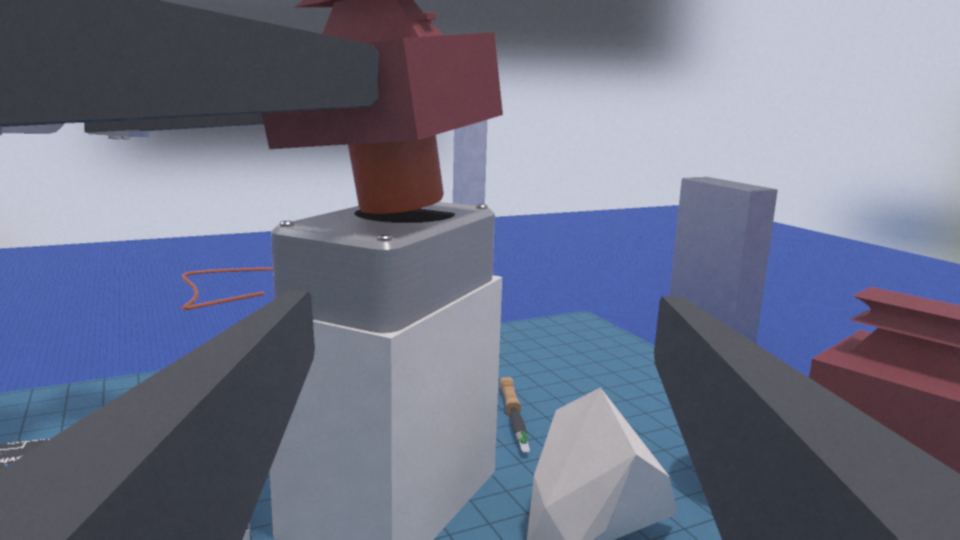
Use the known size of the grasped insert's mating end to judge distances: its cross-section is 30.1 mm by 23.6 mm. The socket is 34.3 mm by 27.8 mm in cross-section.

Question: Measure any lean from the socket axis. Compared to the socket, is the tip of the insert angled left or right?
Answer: Right.
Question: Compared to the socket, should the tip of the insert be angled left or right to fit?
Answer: Left.
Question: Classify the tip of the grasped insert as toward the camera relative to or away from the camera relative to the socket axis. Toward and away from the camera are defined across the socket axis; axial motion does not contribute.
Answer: Toward
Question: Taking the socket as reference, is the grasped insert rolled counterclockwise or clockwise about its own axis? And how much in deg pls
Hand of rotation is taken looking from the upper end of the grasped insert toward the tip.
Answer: Clockwise, 1 degree
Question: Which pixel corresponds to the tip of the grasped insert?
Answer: (402, 203)
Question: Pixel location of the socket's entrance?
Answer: (405, 213)
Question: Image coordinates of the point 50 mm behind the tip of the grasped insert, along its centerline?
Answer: (379, 54)
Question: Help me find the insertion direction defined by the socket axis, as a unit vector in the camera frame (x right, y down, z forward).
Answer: [-0.03, 0.97, 0.26]
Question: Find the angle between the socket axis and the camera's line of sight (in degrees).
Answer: 80 degrees
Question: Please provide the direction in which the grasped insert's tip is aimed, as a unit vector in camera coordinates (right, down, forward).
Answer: [0.12, 0.95, 0.29]
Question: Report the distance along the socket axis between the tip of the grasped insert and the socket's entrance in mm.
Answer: 4.6 mm
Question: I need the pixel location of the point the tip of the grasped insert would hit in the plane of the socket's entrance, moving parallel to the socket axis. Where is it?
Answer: (402, 216)
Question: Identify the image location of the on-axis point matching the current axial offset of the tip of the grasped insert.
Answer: (405, 200)
